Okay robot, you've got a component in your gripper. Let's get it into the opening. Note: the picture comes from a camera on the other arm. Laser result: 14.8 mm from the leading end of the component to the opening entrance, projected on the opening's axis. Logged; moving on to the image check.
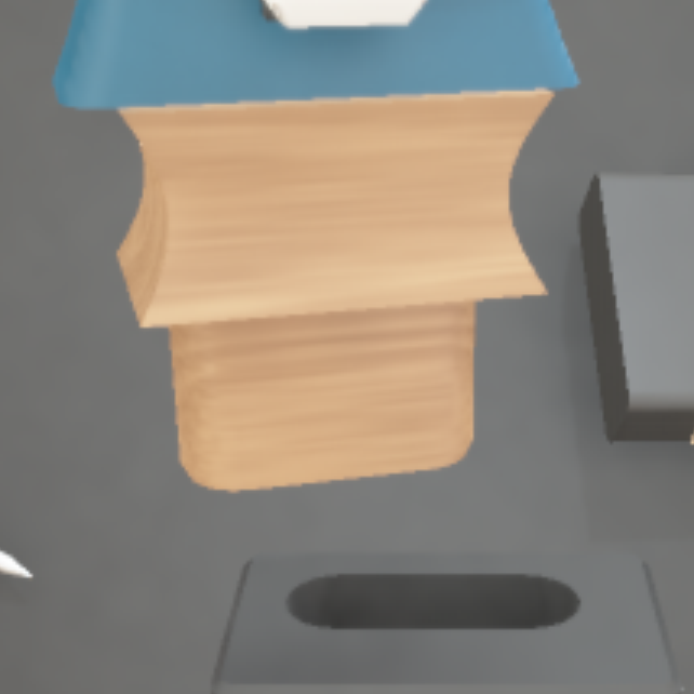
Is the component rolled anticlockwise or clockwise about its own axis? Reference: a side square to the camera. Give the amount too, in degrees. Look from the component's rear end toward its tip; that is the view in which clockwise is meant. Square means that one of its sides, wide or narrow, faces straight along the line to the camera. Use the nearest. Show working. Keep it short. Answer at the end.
Across its tip, its midline runs from (191, 475) to (462, 445)
Square to the camera, that would run from (190, 464) to (467, 455)
So it's rolled about 11° anticlockwise
Final answer: 11° anticlockwise
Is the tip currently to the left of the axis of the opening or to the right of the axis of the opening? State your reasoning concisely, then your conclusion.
Tip at (330, 460), opening at (433, 600)
Gap along the axis ≈ 14.8 mm
Pushed straight in, it lands at (335, 597)
Its miss has a component of 97.7 px to the left
Scale that way ≈ 10.08 px/mm
Offset = 97.7 / 10.08 = 9.7 mm
Final answer: Left
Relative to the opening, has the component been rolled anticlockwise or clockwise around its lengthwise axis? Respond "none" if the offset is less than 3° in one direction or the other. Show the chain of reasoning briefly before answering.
Across its tip, its midline runs from (191, 475) to (462, 445)
Matched to the opening, that would run from (192, 459) to (467, 460)
So it's rolled about 16° anticlockwise
Final answer: Anticlockwise
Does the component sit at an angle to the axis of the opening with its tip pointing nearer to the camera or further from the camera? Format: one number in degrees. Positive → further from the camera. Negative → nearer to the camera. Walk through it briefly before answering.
Tip at (330, 460)
30 mm back along its center line: (318, 137)
If it were straight, that would be at (318, 137)
The difference has a component of 0.0 px nearer to the camera
At about 2.26 px/mm, that's 0.0 / 2.26 = 0.0 mm
Its rear end leans asin(0.0 / 30) = 0° that way
Final answer: 0
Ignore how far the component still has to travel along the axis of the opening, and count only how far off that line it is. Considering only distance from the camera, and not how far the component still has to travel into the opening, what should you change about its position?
Move it closer to the camera
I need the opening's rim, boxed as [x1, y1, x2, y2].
[286, 574, 579, 629]
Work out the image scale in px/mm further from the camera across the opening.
4.8
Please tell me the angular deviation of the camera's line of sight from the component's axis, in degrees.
67
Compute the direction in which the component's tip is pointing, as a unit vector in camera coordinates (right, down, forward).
[0.00, 0.90, 0.44]
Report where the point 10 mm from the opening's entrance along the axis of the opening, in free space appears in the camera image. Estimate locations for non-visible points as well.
(432, 509)
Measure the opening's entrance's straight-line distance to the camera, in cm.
14.3 cm
